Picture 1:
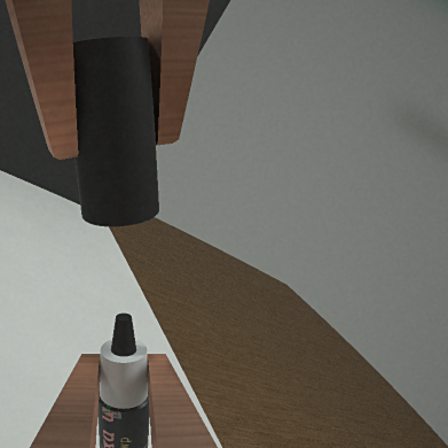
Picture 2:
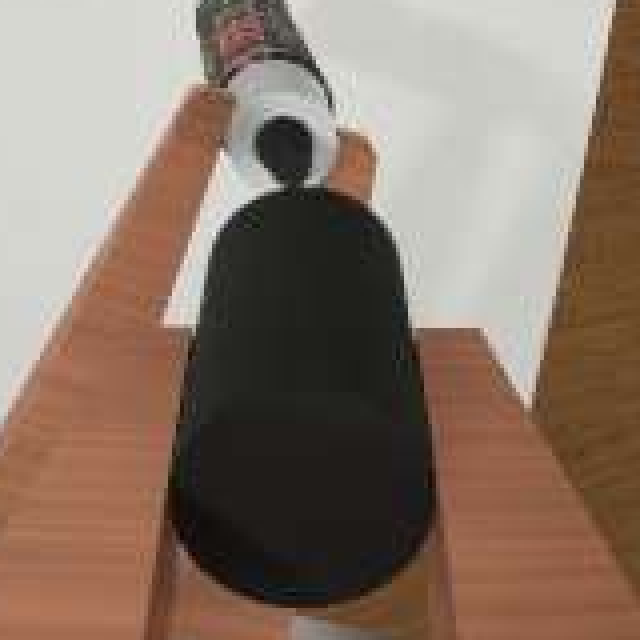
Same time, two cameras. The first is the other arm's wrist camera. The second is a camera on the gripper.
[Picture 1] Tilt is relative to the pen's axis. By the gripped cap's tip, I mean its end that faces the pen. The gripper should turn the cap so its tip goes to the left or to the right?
So the tip goes to the left.
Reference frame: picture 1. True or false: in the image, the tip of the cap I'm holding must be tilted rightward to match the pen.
False
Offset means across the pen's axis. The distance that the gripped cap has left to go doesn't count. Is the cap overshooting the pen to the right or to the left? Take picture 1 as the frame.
left
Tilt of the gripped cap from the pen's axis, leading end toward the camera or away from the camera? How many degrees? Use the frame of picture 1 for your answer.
away, 5°
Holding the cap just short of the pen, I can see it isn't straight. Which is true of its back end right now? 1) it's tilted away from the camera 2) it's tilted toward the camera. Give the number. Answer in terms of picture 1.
2
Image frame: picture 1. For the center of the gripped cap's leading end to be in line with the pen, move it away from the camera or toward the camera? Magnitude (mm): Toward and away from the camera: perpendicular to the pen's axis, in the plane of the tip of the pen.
away, 2.3 mm
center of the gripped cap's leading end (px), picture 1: (120, 213)
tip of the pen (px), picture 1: (123, 316)
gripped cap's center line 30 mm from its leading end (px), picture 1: (108, 75)
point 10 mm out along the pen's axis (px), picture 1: (123, 280)
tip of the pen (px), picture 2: (291, 169)
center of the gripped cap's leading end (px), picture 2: (304, 275)
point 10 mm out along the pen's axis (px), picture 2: (301, 197)
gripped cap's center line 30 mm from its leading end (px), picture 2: (302, 449)
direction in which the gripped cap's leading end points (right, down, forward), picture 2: [0.01, -0.24, 0.97]
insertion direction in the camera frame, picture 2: [-0.10, -0.19, 0.98]
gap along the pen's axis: 27.0 mm
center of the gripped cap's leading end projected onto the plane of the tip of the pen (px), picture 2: (278, 187)
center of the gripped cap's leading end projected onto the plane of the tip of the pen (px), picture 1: (120, 321)
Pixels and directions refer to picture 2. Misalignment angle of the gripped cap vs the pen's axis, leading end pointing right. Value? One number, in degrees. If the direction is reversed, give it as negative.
+7
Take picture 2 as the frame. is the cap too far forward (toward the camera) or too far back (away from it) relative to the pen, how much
too far back, 1.5 mm
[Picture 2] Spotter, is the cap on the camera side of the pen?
No
